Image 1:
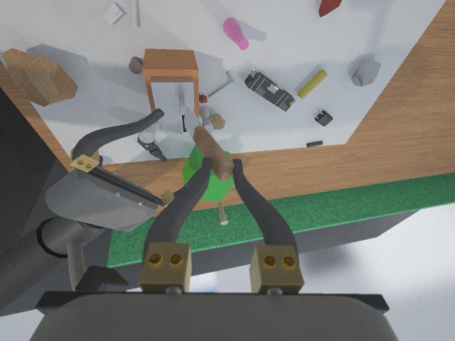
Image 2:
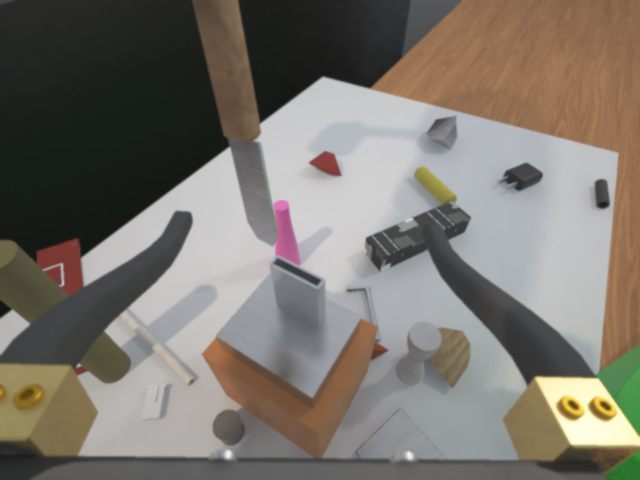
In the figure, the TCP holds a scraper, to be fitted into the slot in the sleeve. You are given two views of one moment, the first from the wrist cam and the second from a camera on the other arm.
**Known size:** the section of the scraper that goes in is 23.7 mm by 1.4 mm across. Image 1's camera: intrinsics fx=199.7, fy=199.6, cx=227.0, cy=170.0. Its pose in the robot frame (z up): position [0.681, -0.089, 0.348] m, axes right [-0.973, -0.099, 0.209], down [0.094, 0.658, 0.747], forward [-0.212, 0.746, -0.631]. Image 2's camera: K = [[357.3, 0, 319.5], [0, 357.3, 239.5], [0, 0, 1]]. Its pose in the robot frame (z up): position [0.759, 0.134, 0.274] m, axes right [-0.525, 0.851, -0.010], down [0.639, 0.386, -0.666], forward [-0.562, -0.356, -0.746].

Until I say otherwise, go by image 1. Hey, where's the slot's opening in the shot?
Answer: (184, 123)

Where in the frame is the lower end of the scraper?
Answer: (185, 114)

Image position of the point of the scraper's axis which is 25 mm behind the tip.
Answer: (190, 122)

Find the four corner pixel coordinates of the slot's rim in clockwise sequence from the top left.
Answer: (181, 114), (185, 114), (186, 132), (183, 132)

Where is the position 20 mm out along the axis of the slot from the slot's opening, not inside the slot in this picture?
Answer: (185, 133)

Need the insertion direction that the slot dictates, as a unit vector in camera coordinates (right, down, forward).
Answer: [-0.21, -0.75, 0.63]

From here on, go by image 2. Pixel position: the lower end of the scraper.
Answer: (265, 242)

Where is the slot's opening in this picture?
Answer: (296, 271)

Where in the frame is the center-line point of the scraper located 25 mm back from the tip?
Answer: (255, 196)

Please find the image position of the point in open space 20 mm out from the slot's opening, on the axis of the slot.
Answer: (294, 245)

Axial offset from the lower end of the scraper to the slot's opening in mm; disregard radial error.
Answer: 9.2 mm

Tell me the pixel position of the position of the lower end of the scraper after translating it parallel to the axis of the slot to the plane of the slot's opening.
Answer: (267, 253)

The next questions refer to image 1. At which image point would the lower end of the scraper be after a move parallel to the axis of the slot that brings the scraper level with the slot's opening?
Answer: (184, 110)

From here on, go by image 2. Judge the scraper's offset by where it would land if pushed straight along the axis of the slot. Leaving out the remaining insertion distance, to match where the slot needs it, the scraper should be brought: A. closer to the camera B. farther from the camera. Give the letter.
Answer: A

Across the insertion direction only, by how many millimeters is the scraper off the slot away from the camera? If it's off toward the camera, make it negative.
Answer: +14.1 mm

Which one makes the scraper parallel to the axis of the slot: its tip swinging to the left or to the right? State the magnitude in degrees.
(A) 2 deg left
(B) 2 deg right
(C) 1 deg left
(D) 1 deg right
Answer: A

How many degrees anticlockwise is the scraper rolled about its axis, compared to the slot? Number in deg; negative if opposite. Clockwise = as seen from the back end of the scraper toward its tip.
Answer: -13

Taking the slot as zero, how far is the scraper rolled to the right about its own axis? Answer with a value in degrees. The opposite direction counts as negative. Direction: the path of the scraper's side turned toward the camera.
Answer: -13

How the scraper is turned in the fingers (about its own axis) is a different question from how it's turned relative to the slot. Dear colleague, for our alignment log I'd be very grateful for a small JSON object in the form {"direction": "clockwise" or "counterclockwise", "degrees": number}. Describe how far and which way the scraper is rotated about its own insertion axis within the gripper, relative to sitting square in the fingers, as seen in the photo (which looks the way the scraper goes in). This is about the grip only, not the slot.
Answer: {"direction": "clockwise", "degrees": 11}

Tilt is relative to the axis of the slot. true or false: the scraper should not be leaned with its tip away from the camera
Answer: false

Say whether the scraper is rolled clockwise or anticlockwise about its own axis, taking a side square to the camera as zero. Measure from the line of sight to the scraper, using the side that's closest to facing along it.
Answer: Anticlockwise
